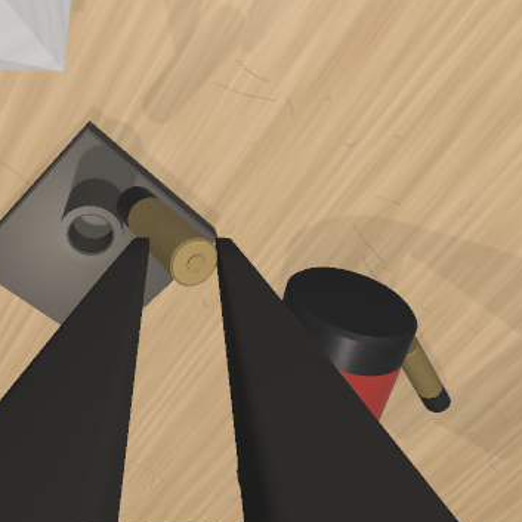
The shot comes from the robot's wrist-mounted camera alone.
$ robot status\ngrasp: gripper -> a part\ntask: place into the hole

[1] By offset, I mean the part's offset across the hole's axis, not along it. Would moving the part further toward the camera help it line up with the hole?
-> No

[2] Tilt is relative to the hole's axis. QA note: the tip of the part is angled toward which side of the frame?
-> Left

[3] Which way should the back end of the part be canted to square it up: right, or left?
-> It should be canted left.

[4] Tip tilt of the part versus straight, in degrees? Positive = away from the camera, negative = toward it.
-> +7°

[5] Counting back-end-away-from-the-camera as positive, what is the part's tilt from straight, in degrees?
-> -7 degrees

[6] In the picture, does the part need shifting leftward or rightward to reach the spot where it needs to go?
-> It needs shifting leftward.

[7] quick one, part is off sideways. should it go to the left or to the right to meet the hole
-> to the left
